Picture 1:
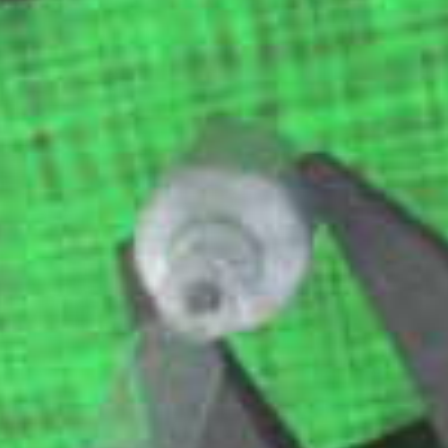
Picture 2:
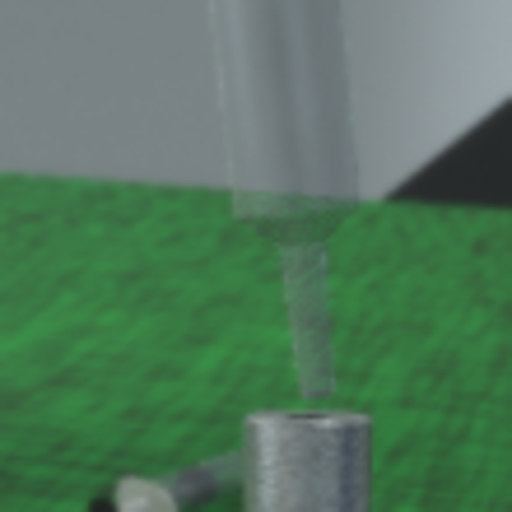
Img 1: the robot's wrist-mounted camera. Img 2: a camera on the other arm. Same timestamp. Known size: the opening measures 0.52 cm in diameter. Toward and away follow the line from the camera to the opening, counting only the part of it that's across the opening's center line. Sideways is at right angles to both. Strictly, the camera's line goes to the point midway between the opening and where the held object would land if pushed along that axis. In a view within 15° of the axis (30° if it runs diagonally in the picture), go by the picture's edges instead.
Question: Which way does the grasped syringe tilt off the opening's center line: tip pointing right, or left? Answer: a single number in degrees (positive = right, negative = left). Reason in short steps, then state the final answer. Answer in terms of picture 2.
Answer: Tip at (317, 393)
30 mm back along its center line: (282, 64)
If it were straight, that would be at (320, 65)
The difference has a component of 38.4 px left
At about 11.03 px/mm, that's 38.4 / 11.03 = 3.5 mm
Its back end leans asin(3.5 / 30) = 7° that way, so its tip points right
Answer: 7

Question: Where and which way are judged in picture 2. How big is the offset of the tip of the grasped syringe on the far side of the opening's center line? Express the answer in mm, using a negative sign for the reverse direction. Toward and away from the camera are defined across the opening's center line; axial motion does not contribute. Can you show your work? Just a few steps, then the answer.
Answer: Picture 2: tip at (317, 393), opening at (308, 415)
Picture 1: tip at (201, 293), opening at (200, 298)
Let g be the gap along the axis, d the offset away from picture 2's camera, and s the offset to the right in picture 2
s ≈ 0.9 mm
In picture 2 it looks 2.1 mm out along the axis: 1.0 g + 0.09 d = 2.1
In picture 1 it looks -0.2 mm across the axis (right is positive): -0.74 d + 0.68 s = -0.2
Solving: g = 2.0 mm, d = 1.1 mm
Answer: 1.1

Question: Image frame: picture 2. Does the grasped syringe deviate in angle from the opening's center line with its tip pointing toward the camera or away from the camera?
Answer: away
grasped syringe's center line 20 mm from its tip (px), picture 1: (171, 367)
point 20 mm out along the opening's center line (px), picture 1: (179, 350)
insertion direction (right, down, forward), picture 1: [0.17, -0.27, 0.95]
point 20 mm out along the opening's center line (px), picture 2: (310, 199)
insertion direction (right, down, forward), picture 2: [-0.01, 0.98, 0.18]
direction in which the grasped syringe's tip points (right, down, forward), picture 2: [0.11, 0.95, 0.28]
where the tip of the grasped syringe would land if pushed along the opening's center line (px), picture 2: (317, 415)
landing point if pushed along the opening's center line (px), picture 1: (203, 288)

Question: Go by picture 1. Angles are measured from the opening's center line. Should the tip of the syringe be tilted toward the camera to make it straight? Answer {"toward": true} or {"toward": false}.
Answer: {"toward": false}

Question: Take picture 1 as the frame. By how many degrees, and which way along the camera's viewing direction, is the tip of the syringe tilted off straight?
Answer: 9° toward the camera
